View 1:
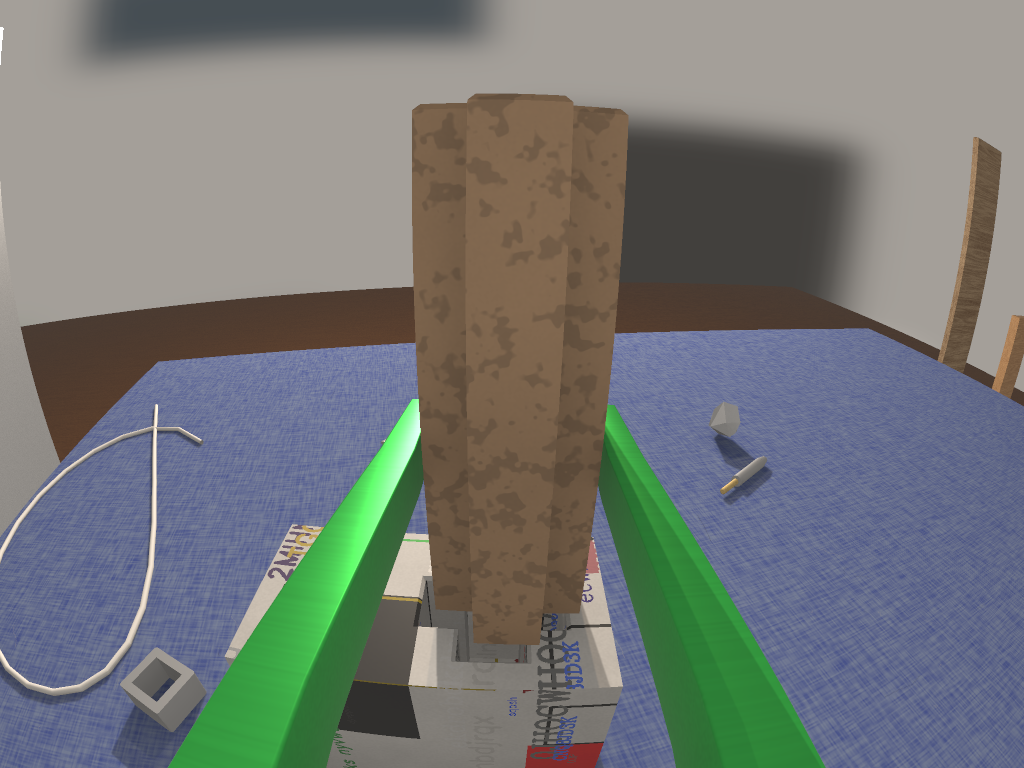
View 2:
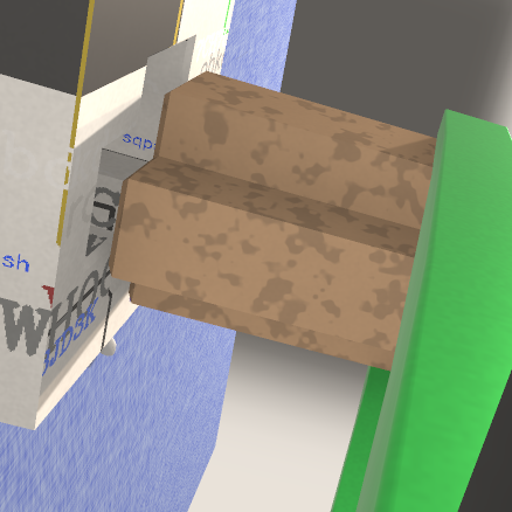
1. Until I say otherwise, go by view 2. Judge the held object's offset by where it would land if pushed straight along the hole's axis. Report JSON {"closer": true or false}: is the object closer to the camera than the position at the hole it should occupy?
{"closer": false}
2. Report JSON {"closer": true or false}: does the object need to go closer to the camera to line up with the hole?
{"closer": true}
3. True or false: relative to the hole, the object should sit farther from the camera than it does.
False
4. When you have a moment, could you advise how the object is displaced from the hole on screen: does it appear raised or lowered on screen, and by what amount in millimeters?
Lowered, 3 mm
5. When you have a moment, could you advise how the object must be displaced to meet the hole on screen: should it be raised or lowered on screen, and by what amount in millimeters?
Raised, 3 mm
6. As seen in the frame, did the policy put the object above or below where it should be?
Below
